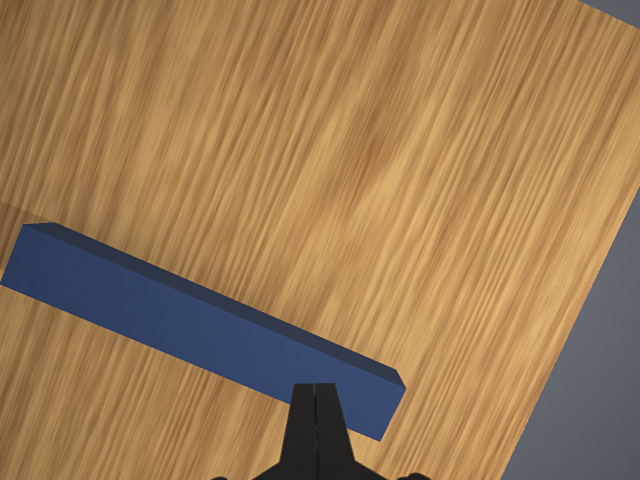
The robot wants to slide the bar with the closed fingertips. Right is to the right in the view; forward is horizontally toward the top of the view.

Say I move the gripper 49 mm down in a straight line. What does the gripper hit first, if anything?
Nothing
